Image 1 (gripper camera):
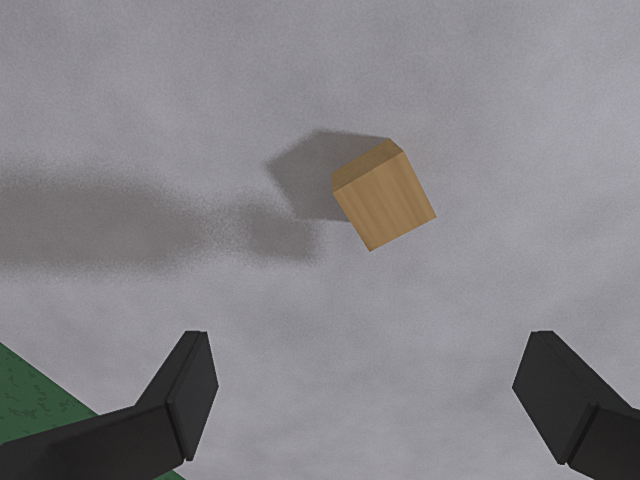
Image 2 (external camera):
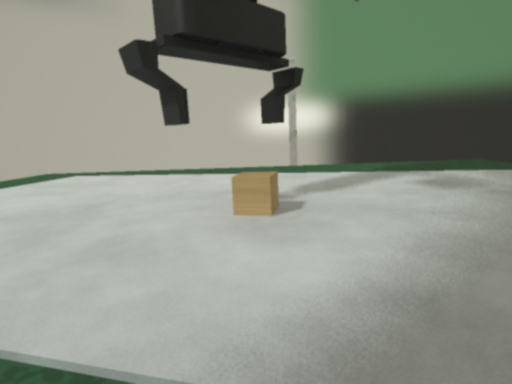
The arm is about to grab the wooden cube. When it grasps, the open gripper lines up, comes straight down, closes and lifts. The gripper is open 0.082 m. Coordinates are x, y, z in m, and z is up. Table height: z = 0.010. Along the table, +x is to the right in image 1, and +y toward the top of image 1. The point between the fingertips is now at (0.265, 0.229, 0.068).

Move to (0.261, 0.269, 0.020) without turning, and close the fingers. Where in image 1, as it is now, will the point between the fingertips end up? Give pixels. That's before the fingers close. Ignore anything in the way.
(346, 167)

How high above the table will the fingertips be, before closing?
0.010 m

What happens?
It's held firmly, and lifts cleanly.
